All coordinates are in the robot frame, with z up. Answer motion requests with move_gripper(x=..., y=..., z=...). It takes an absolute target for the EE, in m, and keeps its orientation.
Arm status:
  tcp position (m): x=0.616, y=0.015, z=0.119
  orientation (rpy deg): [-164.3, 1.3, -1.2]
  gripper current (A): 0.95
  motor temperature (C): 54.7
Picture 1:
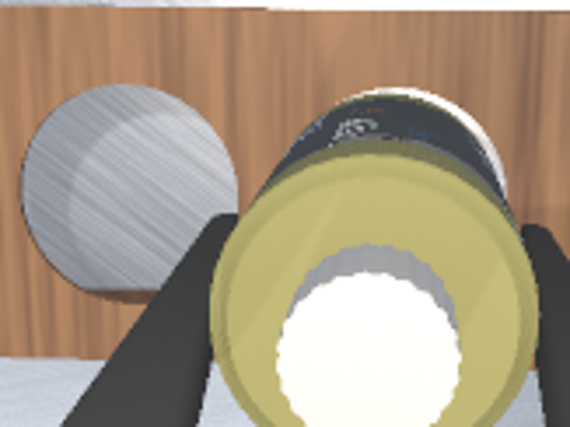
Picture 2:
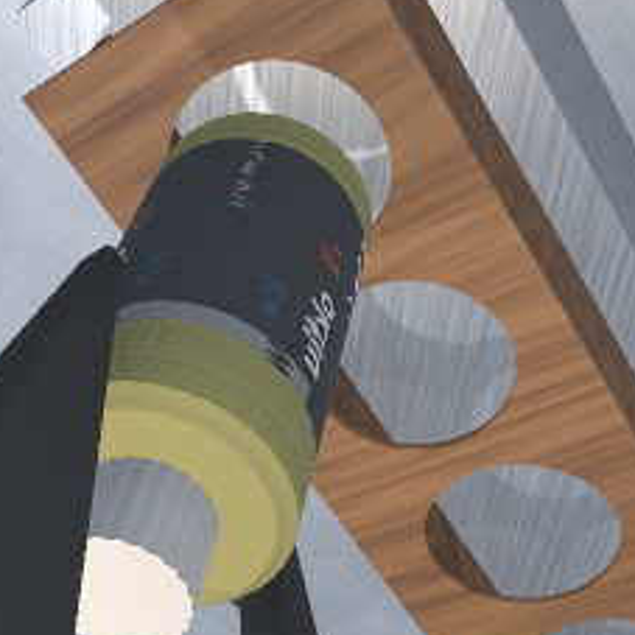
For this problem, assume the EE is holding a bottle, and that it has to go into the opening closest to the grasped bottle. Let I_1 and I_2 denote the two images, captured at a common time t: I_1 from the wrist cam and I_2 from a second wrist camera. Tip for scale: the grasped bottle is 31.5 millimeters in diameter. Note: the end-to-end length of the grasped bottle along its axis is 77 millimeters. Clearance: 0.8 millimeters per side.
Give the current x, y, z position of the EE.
x=0.616, y=0.015, z=0.119
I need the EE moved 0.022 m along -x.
move_gripper(x=0.594, y=0.015, z=0.119)
